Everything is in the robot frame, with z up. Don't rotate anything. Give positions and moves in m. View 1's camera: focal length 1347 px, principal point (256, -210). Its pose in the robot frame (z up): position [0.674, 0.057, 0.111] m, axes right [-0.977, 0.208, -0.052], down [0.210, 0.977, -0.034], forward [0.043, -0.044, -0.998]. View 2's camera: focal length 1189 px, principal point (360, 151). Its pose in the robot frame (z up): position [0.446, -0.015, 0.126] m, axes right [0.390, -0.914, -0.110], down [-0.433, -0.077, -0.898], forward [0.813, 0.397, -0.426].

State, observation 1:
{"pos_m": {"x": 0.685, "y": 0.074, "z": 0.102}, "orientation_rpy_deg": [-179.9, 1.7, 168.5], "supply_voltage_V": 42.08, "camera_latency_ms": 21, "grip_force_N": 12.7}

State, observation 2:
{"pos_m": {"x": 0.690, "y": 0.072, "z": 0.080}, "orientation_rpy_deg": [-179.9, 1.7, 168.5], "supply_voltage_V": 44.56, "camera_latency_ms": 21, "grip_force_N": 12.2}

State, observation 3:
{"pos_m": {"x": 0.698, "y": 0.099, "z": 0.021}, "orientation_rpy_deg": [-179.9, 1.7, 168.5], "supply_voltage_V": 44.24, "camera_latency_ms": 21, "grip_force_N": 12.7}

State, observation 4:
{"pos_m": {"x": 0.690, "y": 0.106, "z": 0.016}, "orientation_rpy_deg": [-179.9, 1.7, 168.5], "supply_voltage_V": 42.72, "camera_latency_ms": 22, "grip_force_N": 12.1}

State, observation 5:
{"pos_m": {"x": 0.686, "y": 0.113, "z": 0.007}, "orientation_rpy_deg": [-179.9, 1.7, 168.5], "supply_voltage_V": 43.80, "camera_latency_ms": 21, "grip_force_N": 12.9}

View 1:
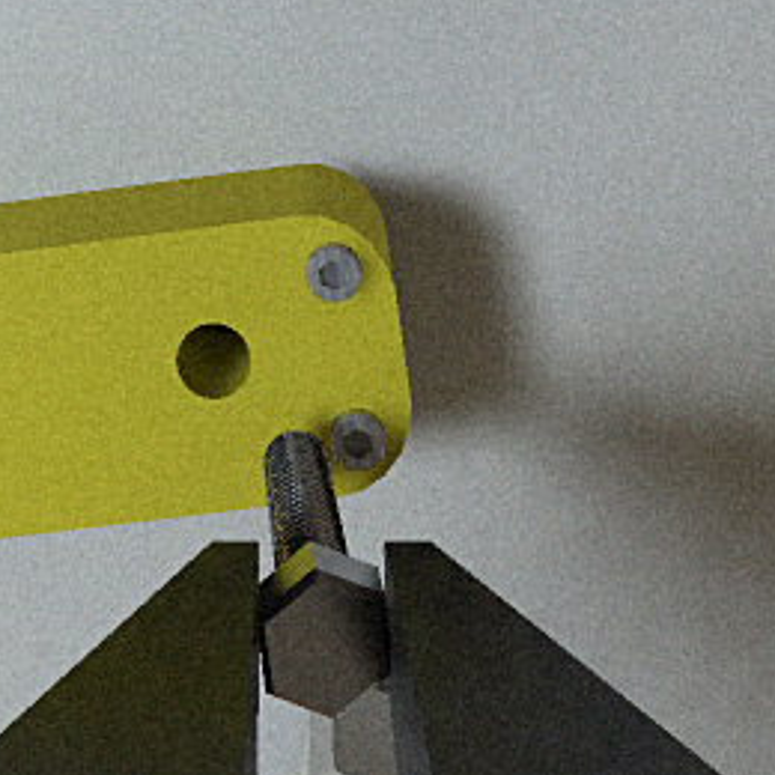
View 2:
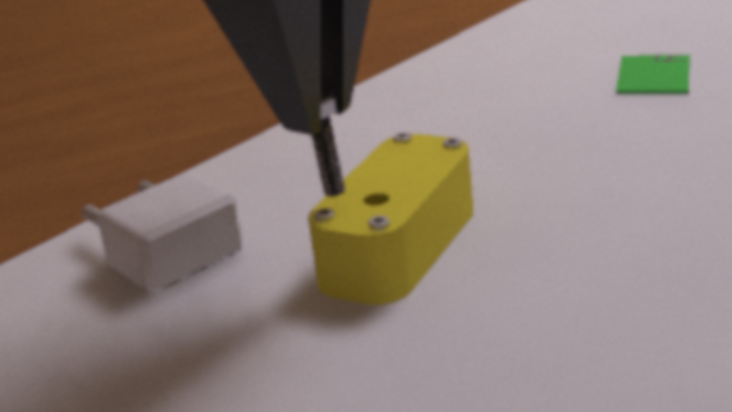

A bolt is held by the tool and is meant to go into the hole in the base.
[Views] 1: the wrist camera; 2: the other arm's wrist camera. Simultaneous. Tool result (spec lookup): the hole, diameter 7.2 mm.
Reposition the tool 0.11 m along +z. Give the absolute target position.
{"x": 0.686, "y": 0.113, "z": 0.117}

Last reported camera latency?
21 ms

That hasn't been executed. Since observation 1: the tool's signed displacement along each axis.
{"x": 0.001, "y": 0.039, "z": -0.095}

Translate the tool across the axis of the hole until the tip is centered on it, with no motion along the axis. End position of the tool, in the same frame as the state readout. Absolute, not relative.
{"x": 0.692, "y": 0.104, "z": 0.007}
